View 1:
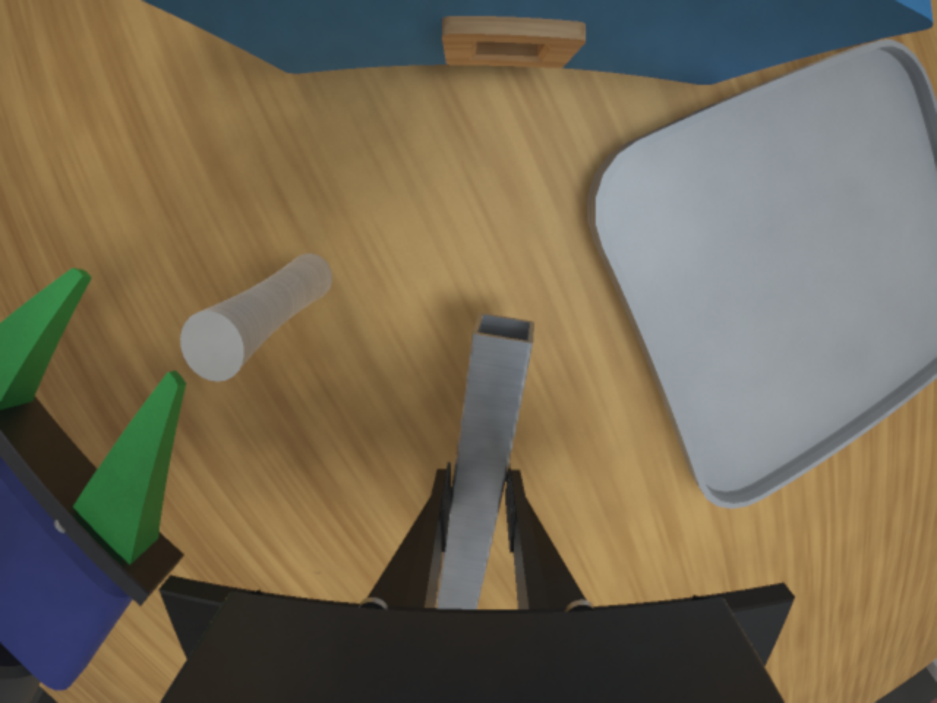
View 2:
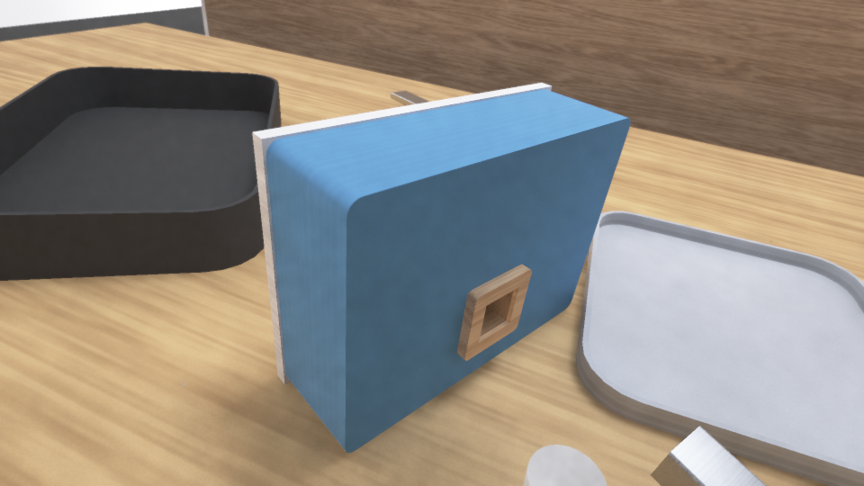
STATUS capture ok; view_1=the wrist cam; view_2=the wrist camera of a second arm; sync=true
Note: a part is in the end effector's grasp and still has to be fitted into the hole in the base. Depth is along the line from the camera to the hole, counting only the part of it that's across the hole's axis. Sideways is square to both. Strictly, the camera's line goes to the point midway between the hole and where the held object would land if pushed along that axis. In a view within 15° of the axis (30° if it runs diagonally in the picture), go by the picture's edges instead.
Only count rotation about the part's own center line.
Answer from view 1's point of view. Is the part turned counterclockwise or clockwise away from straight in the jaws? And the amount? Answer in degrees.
6.9° clockwise
